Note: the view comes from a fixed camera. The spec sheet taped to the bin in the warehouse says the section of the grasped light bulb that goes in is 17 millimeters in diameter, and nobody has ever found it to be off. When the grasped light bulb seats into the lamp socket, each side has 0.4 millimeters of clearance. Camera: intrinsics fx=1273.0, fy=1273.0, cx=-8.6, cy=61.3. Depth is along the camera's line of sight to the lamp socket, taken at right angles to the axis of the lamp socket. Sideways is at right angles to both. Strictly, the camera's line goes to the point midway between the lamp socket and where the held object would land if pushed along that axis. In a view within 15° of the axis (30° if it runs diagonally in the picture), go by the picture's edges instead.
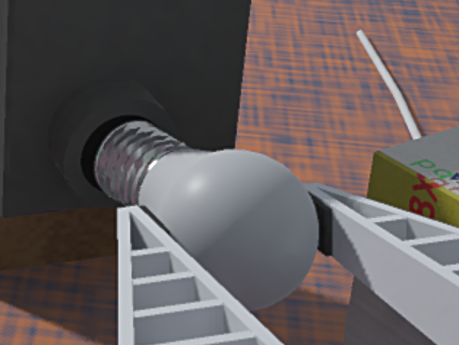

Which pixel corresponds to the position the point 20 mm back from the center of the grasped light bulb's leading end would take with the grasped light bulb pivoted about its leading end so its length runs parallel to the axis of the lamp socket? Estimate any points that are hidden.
(165, 207)

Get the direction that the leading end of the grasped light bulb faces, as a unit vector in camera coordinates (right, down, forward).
[-0.46, -0.30, 0.84]

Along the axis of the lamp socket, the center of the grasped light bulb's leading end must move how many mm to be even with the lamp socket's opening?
1.8 mm

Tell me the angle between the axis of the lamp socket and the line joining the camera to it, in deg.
35.3°

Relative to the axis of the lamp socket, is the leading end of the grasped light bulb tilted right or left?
left

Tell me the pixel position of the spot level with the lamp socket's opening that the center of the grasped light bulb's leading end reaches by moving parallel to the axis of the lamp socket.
(124, 154)

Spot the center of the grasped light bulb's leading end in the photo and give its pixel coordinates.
(127, 158)

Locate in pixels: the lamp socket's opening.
(122, 154)
